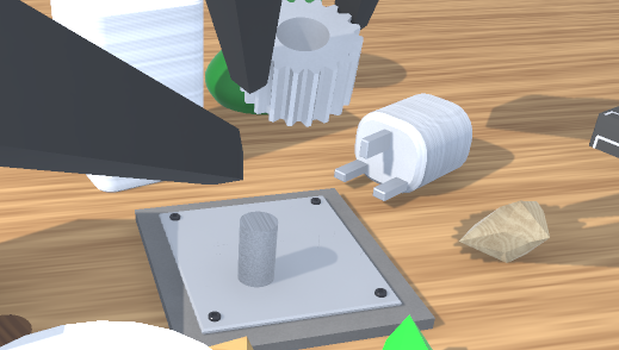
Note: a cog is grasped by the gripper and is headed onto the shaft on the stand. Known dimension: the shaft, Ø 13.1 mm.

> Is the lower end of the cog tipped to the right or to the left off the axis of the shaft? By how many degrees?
left, 2°
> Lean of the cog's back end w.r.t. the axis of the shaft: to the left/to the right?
right
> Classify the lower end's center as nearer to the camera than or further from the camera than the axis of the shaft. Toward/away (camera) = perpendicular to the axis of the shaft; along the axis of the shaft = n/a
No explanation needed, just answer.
nearer
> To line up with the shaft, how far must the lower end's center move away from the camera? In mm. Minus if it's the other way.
8.4
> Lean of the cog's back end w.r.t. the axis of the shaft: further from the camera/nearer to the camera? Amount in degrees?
nearer, 20°
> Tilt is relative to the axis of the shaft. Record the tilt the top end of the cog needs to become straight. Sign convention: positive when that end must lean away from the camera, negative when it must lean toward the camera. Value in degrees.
20°
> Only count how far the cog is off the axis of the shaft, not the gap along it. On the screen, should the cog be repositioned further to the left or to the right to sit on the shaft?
It should be repositioned further to the left.
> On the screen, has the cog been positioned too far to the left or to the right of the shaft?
It has been positioned too far to the right.
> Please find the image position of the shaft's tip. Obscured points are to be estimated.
[258, 221]
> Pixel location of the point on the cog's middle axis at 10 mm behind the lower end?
[299, 59]
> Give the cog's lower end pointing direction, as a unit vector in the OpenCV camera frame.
[-0.02, 0.56, 0.83]
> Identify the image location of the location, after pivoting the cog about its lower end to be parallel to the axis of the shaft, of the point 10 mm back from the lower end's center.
[298, 53]
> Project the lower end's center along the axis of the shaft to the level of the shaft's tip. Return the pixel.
[284, 235]
